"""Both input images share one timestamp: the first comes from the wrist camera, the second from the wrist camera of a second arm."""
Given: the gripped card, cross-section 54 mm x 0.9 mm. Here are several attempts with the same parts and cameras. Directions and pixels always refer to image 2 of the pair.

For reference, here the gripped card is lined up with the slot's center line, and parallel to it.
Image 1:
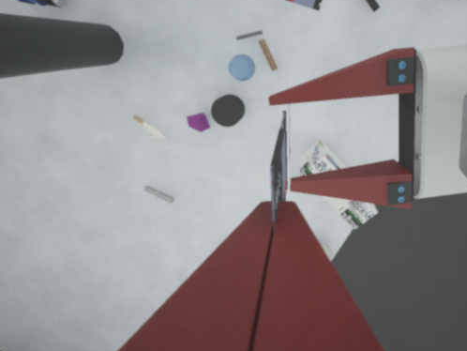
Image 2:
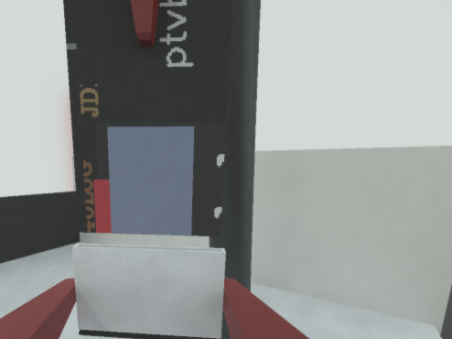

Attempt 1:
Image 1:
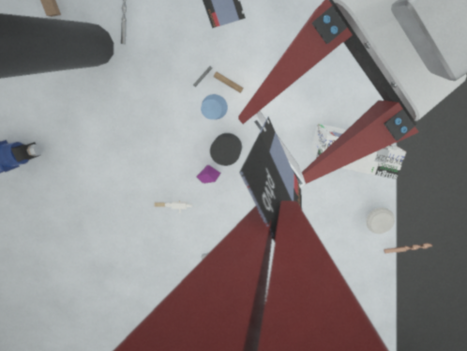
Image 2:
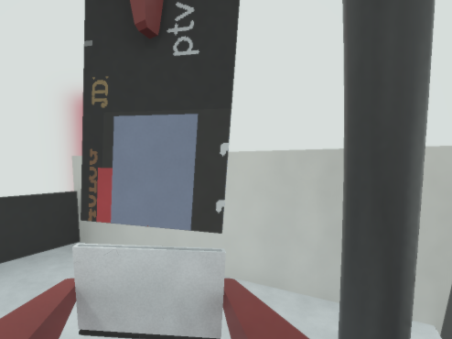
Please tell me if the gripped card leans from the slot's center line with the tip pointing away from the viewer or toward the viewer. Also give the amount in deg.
toward, 5.9°

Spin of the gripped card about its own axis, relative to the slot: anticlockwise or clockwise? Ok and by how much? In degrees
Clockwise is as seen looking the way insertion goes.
clockwise, 11.1°

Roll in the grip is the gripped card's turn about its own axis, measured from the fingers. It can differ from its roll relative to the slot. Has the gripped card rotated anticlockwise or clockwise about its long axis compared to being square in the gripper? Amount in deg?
anticlockwise, 21.8°

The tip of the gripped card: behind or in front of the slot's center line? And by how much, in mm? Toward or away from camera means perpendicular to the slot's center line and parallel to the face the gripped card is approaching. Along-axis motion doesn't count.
in front, 4.0 mm

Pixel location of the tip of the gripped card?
[146, 226]
